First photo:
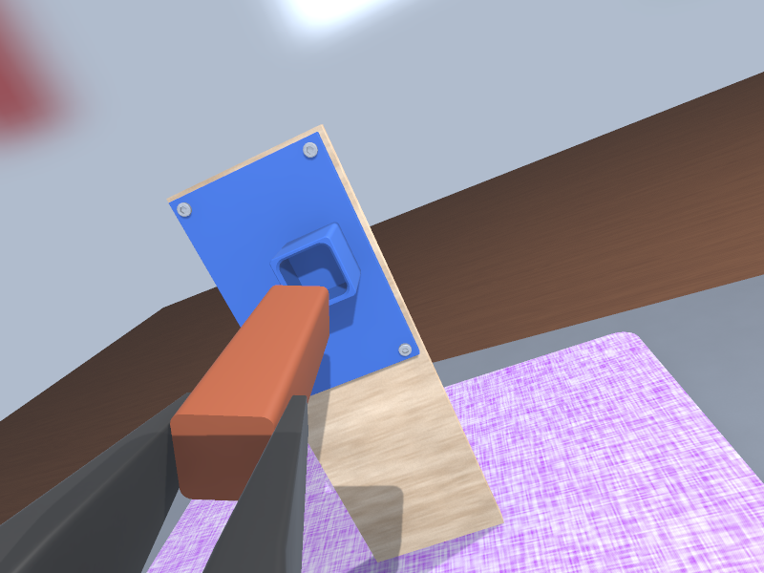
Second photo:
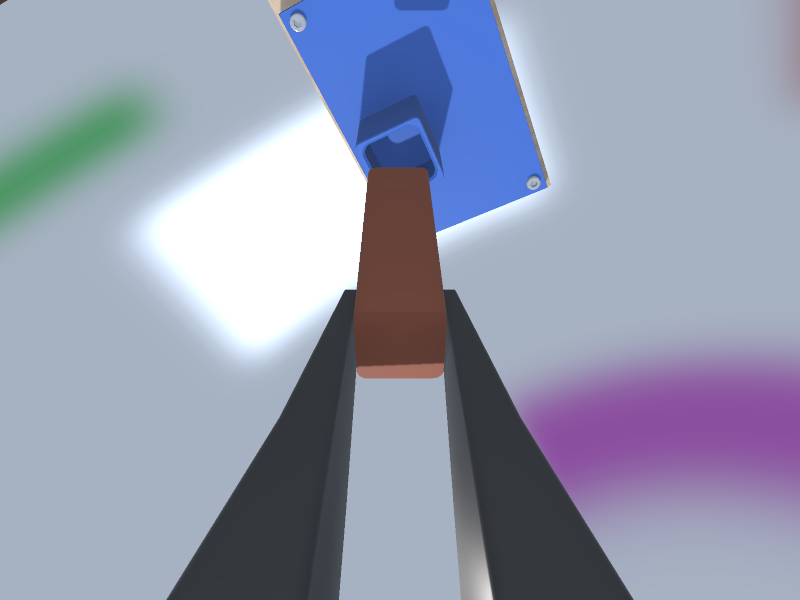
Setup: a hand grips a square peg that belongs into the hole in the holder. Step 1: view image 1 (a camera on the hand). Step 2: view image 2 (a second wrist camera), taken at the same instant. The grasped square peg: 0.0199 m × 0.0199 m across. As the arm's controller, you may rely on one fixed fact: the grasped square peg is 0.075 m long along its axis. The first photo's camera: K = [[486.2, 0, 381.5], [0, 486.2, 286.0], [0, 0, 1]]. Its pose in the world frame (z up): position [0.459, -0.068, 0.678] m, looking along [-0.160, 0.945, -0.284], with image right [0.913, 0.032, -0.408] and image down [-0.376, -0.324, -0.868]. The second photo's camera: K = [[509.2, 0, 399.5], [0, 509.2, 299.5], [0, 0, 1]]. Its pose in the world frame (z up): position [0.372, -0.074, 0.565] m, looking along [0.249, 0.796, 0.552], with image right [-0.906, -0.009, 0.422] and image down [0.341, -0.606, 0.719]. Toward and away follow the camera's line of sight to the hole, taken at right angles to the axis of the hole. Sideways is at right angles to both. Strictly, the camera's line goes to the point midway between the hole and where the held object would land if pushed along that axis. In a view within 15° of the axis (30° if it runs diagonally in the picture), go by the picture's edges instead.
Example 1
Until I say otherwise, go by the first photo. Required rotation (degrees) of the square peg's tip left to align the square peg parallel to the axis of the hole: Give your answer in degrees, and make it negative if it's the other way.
0
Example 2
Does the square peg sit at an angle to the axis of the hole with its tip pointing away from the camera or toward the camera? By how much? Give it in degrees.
0°
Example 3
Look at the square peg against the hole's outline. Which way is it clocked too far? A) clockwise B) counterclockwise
A
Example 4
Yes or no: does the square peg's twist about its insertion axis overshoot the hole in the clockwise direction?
Yes
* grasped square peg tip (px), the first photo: (300, 313)
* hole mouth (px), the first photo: (313, 278)
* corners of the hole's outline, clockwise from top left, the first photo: (275, 264), (325, 242), (350, 292), (300, 312)
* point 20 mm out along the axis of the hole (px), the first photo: (303, 295)
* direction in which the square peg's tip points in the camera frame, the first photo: [0.03, -0.32, 0.95]
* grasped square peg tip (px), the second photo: (398, 195)
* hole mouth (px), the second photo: (400, 162)
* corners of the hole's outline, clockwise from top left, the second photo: (361, 148), (415, 123), (438, 175), (387, 197)
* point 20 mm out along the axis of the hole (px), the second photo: (401, 183)
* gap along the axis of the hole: 33.2 mm
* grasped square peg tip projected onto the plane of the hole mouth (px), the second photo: (397, 157)
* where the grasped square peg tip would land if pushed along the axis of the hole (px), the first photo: (315, 282)
